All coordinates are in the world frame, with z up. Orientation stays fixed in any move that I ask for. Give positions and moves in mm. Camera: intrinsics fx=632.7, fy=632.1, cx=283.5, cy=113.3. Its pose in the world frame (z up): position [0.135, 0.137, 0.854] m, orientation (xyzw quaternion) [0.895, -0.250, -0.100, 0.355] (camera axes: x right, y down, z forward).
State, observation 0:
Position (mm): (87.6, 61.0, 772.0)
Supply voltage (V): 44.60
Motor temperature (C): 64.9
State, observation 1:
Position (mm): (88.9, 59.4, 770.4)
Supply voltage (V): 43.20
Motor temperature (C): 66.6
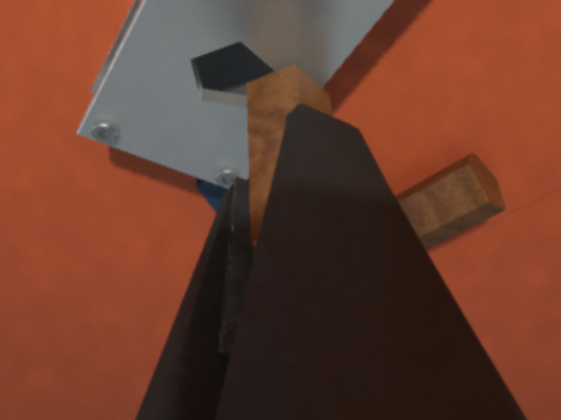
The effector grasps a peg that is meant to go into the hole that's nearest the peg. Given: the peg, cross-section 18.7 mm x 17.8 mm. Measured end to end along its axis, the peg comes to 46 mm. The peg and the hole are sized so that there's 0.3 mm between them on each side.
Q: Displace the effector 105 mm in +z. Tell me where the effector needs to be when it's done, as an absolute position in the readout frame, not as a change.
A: (88.9, 59.4, 875.4)
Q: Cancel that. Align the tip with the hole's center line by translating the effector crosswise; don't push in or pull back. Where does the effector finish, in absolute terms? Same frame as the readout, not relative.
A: (81.6, 69.8, 770.4)
